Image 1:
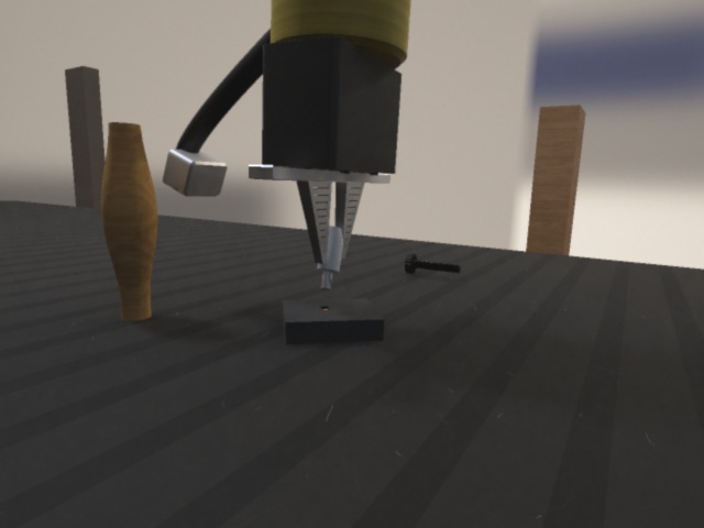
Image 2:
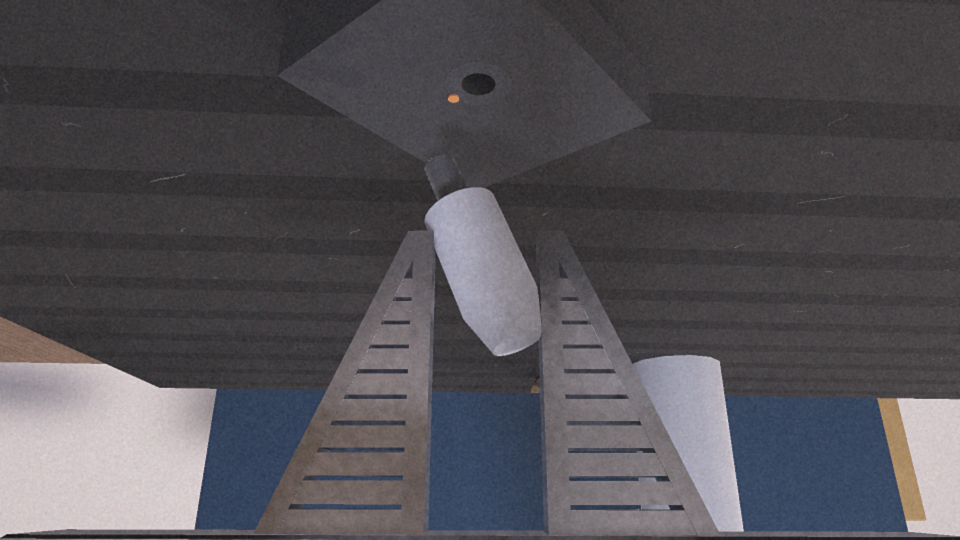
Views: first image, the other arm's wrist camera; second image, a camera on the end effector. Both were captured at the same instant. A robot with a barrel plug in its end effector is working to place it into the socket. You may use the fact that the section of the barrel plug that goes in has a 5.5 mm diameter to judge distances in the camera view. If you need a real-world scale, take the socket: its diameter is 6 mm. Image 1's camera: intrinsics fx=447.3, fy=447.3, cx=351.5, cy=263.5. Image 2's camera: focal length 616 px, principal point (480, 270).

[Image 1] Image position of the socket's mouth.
(324, 307)
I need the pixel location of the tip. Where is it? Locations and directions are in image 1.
(325, 290)
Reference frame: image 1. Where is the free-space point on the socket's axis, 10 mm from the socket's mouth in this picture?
(324, 290)
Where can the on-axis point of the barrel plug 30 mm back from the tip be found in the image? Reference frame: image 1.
(332, 238)
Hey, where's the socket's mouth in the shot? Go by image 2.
(478, 84)
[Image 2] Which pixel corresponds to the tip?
(438, 161)
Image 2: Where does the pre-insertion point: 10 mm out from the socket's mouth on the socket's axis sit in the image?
(478, 132)
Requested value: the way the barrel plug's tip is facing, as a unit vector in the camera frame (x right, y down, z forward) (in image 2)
[-0.36, -0.83, 0.42]
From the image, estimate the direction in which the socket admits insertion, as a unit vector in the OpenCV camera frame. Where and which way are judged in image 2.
[0.00, -0.93, 0.37]
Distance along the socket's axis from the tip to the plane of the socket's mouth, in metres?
0.013 m
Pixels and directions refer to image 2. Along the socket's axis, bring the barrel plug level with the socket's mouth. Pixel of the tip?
(439, 101)
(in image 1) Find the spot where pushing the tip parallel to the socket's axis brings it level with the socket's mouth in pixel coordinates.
(325, 311)
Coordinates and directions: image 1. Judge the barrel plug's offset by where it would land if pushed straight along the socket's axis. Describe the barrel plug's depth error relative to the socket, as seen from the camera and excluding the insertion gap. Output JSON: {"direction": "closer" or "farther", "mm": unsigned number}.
{"direction": "closer", "mm": 8}
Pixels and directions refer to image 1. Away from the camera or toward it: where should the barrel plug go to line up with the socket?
Away from it
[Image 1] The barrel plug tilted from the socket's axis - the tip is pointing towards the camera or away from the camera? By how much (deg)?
towards, 21 degrees
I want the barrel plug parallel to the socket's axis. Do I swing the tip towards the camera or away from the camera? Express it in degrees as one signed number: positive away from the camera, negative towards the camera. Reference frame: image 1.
21
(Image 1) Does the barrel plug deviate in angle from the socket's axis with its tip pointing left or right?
left
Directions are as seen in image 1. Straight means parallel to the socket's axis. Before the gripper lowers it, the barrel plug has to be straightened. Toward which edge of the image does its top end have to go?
Left
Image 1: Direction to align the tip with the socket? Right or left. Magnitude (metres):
0.000 m
